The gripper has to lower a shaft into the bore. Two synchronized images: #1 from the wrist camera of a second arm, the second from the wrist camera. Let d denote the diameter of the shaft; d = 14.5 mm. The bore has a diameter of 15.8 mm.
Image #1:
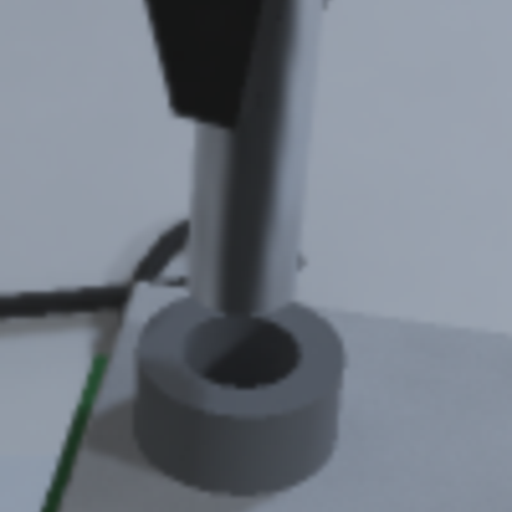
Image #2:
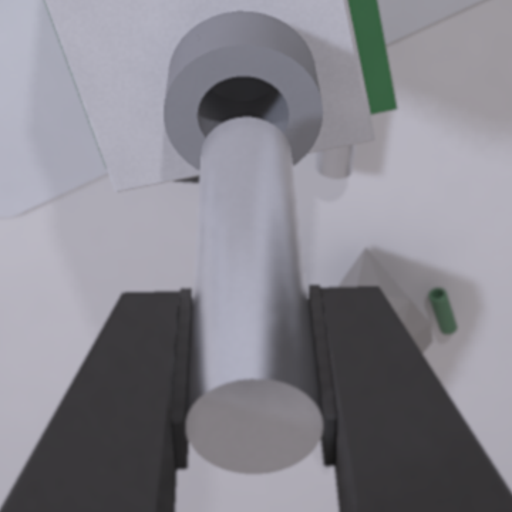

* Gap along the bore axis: 11.3 mm
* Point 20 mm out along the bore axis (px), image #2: x=245, y=186
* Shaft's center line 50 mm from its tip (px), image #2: x=254, y=427
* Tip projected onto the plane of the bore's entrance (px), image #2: x=245, y=118
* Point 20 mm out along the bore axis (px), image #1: x=250, y=225
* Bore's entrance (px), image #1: x=241, y=351
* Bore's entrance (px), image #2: x=243, y=116
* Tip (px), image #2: x=246, y=156
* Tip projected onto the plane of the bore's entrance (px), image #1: x=236, y=351
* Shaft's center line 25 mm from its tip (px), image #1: x=254, y=116
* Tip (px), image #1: x=241, y=282
